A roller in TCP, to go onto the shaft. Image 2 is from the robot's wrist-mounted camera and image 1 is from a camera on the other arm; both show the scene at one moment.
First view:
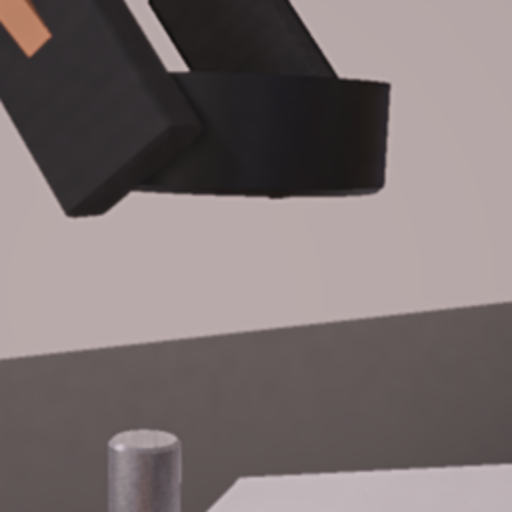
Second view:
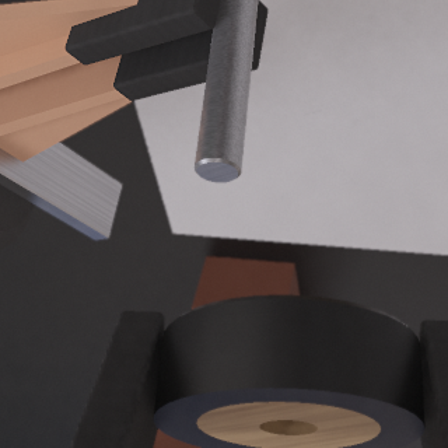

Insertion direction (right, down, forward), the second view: [0.05, -0.78, 0.62]
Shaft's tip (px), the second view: (217, 172)
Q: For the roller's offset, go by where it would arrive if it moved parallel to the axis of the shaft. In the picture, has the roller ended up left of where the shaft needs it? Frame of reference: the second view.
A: No
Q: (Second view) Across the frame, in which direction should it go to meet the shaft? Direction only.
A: left
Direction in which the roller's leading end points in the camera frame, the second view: [0.03, -0.79, 0.61]
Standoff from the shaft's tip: 26.3 mm
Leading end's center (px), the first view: (219, 186)
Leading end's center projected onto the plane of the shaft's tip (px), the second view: (299, 179)
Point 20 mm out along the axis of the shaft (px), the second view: (203, 291)
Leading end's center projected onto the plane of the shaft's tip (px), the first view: (215, 413)
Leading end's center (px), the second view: (291, 340)
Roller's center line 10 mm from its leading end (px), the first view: (222, 96)
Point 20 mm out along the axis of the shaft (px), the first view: (146, 252)
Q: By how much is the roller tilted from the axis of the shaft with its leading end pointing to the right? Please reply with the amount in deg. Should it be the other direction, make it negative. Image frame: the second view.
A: -1
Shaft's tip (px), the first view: (144, 438)
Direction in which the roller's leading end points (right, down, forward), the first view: [-0.03, 0.99, 0.15]
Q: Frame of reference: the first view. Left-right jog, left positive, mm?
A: 7.8 mm
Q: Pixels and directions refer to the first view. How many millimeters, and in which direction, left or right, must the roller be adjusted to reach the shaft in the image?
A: 7.8 mm, left
